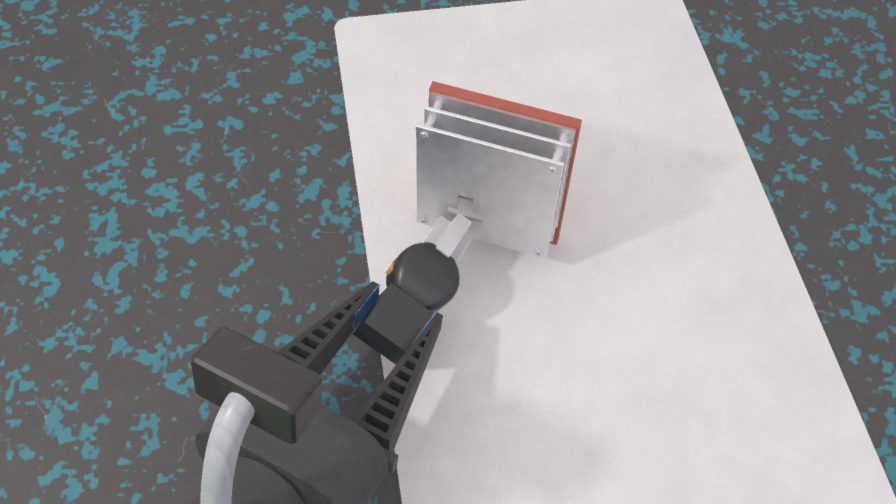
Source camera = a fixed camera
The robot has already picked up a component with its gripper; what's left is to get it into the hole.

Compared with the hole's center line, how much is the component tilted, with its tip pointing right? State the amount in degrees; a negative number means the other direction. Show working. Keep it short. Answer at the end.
Tip at [459, 223]
50 mm back along its center line: [419, 284]
If it were straight, that would be at [433, 287]
The difference has a component of 13.7 px left
At about 1.66 px/mm, that's 13.7 / 1.66 = 8.3 mm
Its tail end leans asin(8.3 / 50) = 10° that way, so its tip points right
Final answer: 10
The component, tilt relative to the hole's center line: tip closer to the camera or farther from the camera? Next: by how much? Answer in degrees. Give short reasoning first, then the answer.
Tip at [459, 223]
50 mm back along its center line: [419, 284]
If it were straight, that would be at [433, 287]
The difference has a component of 3.1 px farther from the camera
At about 0.84 px/mm, that's 3.1 / 0.84 = 3.7 mm
Its tail end leans asin(3.7 / 50) = 4° that way, so its tip points closer to the camera
Final answer: 4° closer
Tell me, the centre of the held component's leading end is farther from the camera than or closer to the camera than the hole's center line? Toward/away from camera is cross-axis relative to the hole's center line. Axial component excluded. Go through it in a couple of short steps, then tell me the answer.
Tip at [459, 223], hole at [465, 206]
Gap along the axis ≈ 4.9 mm
Pushed straight in, it lands at [461, 217]
Its miss has a component of 11.8 px farther from the camera
Scale that way ≈ 0.92 px/mm
Offset = 11.8 / 0.92 = 12.8 mm
Final answer: farther
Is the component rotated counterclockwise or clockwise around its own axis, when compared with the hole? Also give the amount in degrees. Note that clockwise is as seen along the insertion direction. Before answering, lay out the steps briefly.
Across its tip, its midline runs from [444, 213] to [473, 234]
Matched to the hole, that would run from [443, 216] to [474, 231]
So it's rolled about 23° clockwise
Final answer: 23° clockwise
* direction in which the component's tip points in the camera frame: [0.48, -0.75, 0.46]
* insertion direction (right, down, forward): [0.32, -0.78, 0.53]
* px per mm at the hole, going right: 1.6
